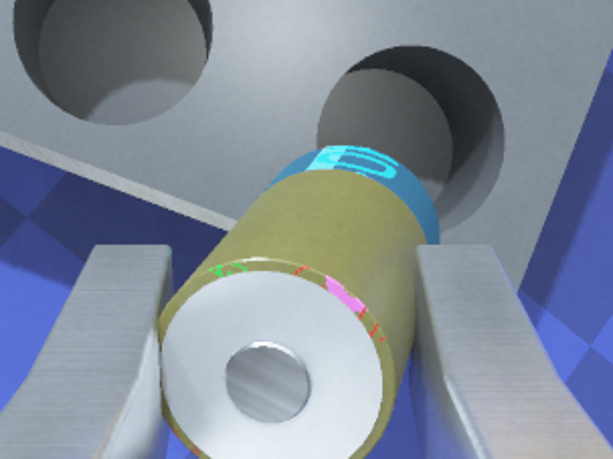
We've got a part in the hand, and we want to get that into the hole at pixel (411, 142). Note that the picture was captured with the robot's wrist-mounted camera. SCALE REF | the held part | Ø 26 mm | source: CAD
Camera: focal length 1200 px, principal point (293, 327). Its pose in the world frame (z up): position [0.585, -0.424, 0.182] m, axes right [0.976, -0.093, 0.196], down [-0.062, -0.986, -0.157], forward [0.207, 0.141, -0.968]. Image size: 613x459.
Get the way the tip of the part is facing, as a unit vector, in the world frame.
[0.41, 0.47, -0.78]
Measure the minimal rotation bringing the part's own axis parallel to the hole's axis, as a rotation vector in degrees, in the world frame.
[-15, 18, 3]
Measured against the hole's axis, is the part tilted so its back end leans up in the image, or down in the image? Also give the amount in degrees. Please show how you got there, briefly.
Tip at (347, 235)
50 mm back along its center line: (269, 379)
If it were straight, that would be at (421, 252)
The difference has a component of 129.5 px down in the image
At about 9.85 px/mm, that's 129.5 / 9.85 = 13.1 mm
Its back end leans asin(13.1 / 50) = 15° that way, so its tip points up in the image
Answer: 15° down
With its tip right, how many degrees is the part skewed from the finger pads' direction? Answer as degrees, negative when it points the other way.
12
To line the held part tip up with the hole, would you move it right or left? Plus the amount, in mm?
11.2 mm right
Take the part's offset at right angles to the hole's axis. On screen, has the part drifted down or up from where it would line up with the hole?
Down
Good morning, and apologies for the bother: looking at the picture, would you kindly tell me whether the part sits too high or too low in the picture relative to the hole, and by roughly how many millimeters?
Too low, by 13.5 mm
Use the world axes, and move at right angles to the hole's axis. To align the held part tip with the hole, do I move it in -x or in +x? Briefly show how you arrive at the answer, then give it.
Move right ≈ 11.2 mm, along [0.99, -0.07, 0.10]
Move down in the image ≈ -13.5 mm, along [-0.04, -0.96, -0.26]
x: 11.2 × 0.99 + -13.5 × -0.04 = 11.6 mm
Answer: +x
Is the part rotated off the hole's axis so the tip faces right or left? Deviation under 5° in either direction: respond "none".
right
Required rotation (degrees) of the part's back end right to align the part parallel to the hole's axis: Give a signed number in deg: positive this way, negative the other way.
17
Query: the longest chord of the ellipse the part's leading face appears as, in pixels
184
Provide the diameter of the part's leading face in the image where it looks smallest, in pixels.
173
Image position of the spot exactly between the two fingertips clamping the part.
(293, 318)
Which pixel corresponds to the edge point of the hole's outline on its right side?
(504, 143)
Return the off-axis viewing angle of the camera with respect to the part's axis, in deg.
20
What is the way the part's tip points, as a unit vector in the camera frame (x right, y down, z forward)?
[0.20, -0.36, 0.91]
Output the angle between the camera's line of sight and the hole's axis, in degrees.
12
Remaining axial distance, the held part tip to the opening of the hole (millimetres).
Hard to tell when looking along the axis: roughly 0 to 19 mm. A side view would help.
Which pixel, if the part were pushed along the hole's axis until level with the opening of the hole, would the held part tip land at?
(336, 233)
